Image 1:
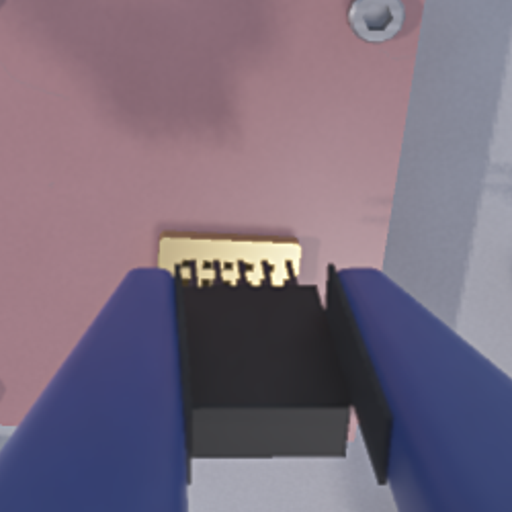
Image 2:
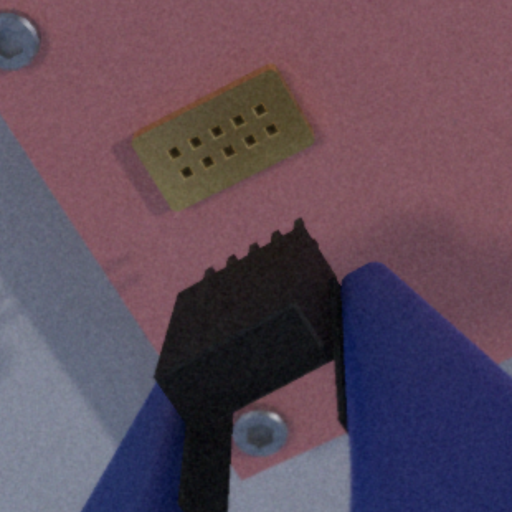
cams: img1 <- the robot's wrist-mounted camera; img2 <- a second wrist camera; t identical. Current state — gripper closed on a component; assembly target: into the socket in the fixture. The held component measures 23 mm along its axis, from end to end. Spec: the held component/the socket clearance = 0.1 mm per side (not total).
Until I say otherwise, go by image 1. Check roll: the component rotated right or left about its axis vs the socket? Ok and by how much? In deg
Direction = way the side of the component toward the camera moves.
Left, 3°
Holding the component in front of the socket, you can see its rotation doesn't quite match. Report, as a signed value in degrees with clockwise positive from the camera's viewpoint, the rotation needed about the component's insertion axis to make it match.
+3 degrees
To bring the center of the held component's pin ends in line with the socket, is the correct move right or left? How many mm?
Left, 1.5 mm
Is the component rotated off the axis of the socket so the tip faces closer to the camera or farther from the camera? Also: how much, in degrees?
Closer, 5°
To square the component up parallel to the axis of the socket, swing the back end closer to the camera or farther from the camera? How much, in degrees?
Closer, 5°
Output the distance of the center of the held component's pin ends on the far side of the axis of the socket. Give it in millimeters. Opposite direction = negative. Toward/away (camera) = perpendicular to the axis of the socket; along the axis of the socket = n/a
-7.8
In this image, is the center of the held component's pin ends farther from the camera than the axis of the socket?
No
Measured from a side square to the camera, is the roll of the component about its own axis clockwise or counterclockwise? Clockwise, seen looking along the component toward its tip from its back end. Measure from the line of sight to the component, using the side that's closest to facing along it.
Clockwise
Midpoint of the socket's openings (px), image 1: (227, 275)
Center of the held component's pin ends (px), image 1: (239, 271)
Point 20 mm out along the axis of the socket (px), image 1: (244, 374)
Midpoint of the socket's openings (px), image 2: (222, 142)
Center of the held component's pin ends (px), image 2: (261, 257)
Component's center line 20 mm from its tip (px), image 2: (246, 351)
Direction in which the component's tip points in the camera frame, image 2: [0.05, -0.29, 0.96]
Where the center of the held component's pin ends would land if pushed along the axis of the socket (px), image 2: (263, 200)
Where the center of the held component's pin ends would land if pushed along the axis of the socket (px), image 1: (229, 217)
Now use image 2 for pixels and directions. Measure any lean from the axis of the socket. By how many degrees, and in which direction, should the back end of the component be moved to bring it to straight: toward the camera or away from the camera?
4°, away from the camera
